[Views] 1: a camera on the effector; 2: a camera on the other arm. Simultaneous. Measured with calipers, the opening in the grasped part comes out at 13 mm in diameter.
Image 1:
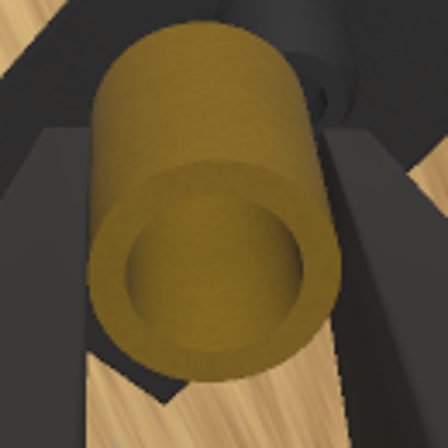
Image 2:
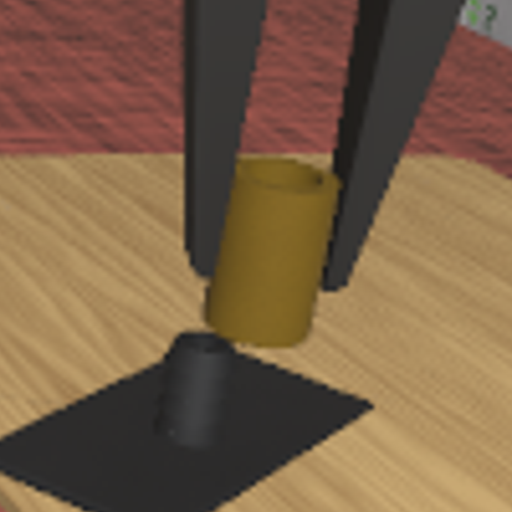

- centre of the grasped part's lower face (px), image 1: (198, 123)
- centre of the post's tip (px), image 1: (290, 104)
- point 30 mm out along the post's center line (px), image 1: (317, 279)
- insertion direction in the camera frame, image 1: [0.04, -0.55, 0.83]
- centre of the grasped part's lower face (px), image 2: (255, 326)
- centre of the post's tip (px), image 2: (205, 341)
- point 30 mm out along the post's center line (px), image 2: (236, 170)
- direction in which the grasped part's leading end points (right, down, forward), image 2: [-0.14, 0.84, 0.52]
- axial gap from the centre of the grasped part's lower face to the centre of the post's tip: 4 mm
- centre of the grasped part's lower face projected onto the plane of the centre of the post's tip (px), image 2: (251, 345)
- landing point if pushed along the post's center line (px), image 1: (197, 105)

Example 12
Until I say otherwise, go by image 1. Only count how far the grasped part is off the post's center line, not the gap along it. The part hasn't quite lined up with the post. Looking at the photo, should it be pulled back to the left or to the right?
It should be pulled back to the right.

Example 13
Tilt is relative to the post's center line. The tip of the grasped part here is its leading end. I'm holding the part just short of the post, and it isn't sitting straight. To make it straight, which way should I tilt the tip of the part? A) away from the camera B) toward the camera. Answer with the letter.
B

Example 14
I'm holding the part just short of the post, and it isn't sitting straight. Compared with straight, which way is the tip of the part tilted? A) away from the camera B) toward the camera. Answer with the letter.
A

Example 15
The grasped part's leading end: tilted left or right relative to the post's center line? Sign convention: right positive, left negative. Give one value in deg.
-1.2

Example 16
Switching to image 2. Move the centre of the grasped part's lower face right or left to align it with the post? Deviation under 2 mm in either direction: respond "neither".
left

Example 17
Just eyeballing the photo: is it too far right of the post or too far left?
It's too far right.
